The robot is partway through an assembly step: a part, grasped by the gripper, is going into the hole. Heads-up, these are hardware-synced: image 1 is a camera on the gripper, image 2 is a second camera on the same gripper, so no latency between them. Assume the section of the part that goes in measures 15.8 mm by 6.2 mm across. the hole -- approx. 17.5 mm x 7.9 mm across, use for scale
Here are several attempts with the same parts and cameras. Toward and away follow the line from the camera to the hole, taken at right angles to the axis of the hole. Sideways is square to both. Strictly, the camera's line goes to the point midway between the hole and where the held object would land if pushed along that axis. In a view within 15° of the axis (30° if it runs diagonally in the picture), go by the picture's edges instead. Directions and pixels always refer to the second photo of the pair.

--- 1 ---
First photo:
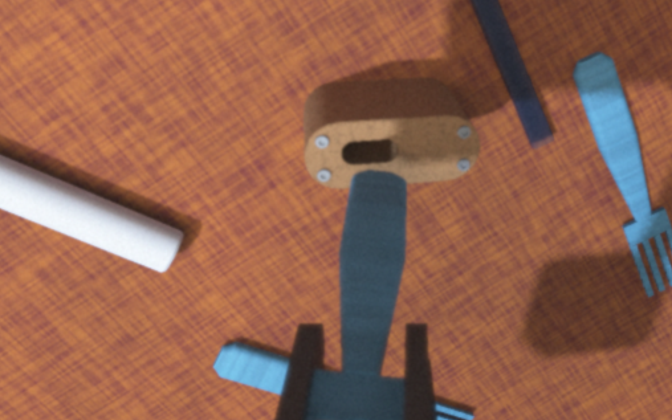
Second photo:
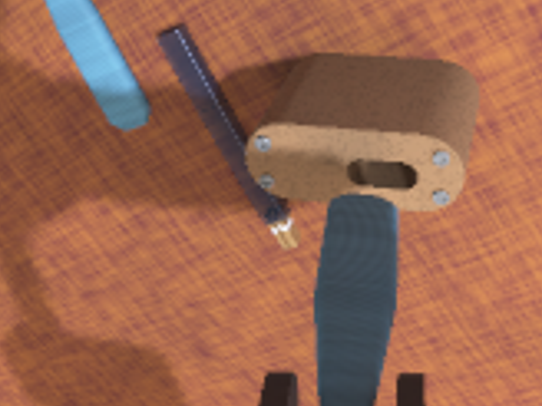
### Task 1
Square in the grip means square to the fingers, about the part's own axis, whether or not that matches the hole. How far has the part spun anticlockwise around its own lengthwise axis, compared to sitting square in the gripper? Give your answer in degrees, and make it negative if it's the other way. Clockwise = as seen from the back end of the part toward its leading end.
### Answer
-7
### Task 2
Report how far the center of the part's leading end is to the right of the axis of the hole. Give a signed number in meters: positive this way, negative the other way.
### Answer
-0.002
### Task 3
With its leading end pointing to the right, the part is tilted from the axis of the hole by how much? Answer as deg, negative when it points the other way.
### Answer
-7

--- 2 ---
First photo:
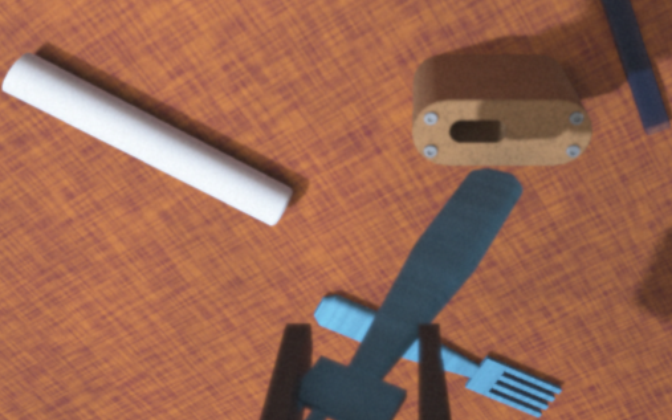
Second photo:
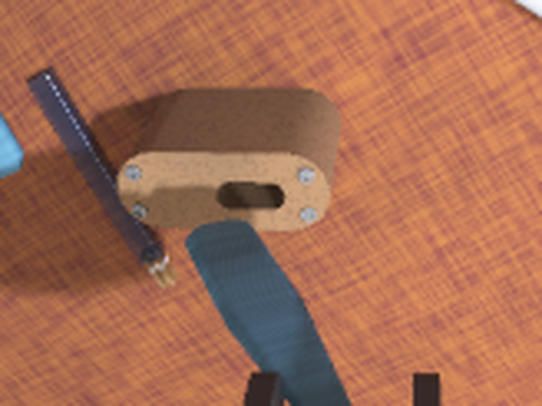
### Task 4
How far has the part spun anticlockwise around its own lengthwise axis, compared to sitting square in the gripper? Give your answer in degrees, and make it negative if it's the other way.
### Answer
1
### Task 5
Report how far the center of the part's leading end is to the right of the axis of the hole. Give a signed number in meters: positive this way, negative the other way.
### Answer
-0.005
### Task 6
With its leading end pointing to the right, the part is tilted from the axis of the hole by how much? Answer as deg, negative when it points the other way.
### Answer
-23

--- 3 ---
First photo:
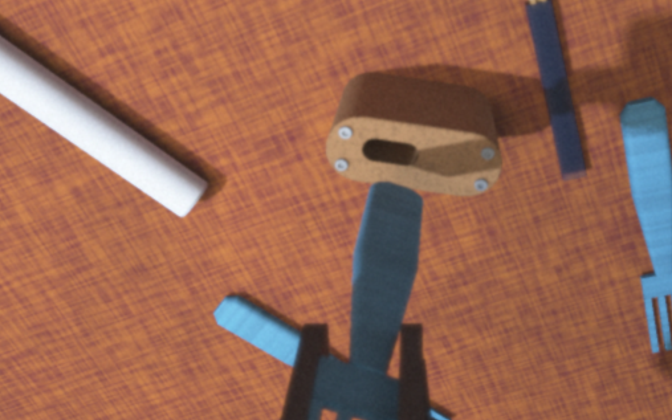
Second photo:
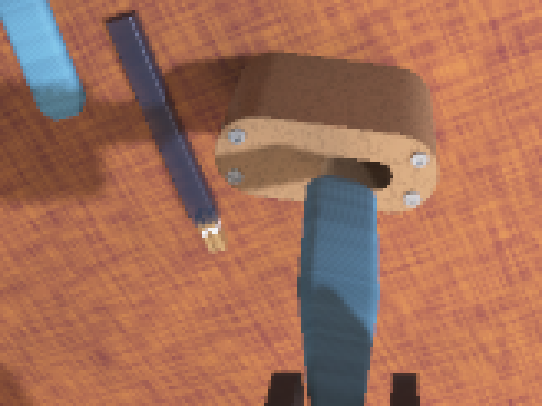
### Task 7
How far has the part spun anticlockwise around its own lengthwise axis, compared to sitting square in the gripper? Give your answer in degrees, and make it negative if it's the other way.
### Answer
-18
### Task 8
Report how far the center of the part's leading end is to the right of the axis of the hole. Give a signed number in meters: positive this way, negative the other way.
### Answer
-0.003
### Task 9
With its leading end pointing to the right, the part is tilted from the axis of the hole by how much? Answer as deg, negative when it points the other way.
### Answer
-2

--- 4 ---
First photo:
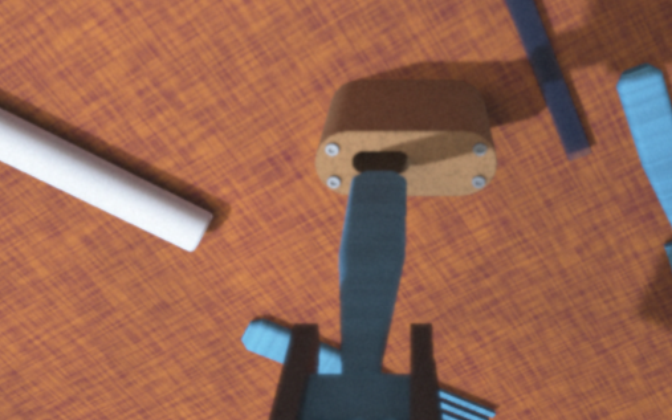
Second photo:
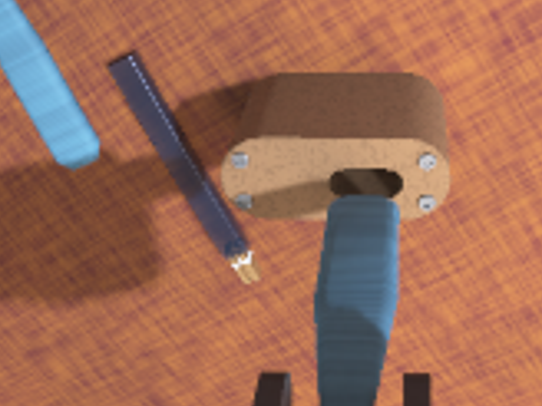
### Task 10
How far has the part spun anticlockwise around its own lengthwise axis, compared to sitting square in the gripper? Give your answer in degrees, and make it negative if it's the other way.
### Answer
0
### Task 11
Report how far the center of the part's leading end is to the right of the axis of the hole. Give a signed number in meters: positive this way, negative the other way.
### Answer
0.000
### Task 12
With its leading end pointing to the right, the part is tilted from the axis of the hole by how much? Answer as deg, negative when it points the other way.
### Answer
0
